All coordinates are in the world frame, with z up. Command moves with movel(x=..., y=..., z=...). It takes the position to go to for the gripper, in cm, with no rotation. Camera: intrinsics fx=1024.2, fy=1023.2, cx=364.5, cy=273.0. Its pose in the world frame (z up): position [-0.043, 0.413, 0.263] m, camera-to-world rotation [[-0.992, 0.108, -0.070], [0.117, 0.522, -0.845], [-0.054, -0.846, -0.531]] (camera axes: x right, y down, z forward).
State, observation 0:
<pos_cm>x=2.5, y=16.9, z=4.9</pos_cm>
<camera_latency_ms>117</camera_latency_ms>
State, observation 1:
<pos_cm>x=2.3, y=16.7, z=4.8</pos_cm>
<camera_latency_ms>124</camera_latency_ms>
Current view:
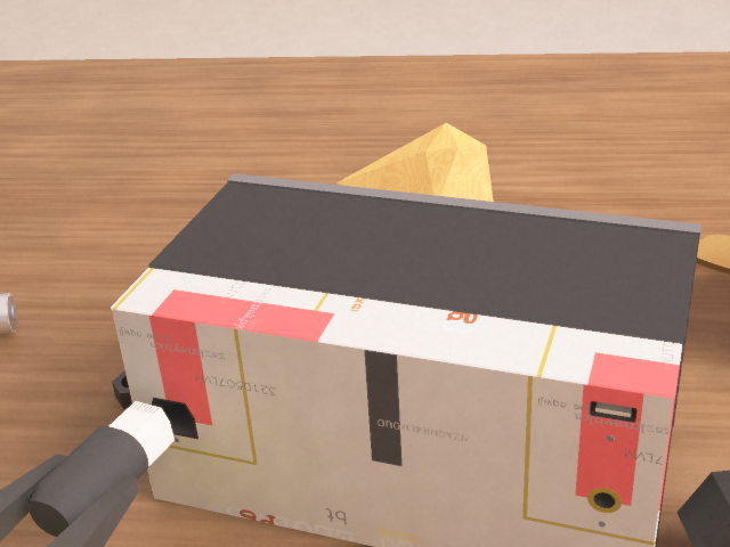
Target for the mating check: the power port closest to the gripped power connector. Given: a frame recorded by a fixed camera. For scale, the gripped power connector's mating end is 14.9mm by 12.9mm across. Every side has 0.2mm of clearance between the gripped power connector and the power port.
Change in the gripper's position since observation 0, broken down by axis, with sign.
x=-0.2, y=-0.2, z=-0.1
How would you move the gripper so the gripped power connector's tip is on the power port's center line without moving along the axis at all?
movel(x=2.1, y=16.8, z=4.3)
